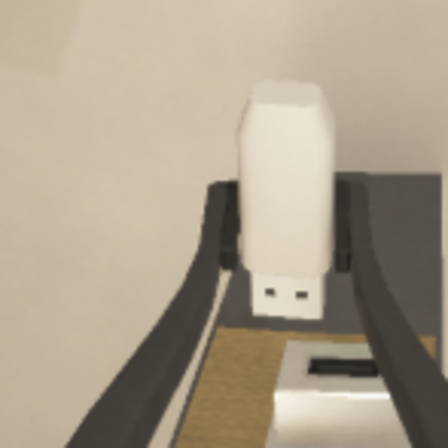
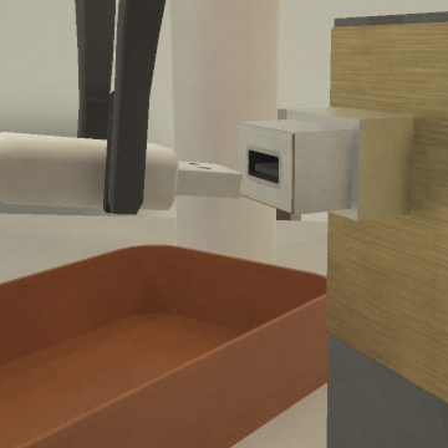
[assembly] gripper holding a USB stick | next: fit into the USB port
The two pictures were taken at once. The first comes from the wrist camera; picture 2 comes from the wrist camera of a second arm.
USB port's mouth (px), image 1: (344, 367)
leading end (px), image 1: (288, 309)
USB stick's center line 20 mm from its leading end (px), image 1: (287, 220)
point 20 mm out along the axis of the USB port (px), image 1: (343, 277)
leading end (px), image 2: (227, 180)
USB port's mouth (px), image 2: (263, 166)
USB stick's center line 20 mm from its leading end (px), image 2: (118, 173)
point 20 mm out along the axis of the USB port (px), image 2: (167, 174)
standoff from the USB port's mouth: 12 mm
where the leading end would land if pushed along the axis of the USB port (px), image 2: (288, 175)
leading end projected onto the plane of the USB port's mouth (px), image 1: (290, 363)

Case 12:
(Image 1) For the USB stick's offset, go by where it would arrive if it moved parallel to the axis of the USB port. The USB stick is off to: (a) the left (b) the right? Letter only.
a

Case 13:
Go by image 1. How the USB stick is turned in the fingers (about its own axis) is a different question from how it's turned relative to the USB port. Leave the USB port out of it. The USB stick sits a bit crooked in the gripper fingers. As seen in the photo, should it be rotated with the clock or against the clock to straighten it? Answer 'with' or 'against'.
against

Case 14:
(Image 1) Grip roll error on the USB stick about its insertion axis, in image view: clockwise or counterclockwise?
clockwise

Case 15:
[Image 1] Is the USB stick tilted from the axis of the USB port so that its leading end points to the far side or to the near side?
far side

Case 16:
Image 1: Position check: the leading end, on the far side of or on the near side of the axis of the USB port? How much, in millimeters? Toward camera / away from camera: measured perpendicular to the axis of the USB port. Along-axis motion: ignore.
2 mm to the far side

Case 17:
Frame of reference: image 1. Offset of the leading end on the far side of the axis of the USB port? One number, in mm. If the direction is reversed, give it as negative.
2

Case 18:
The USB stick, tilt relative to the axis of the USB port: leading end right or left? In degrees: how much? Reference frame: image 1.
1° left

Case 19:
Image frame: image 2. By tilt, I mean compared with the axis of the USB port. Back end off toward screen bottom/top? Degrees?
Toward screen top, 8°

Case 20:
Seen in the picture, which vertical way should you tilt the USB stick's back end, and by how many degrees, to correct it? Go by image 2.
Down, 8°
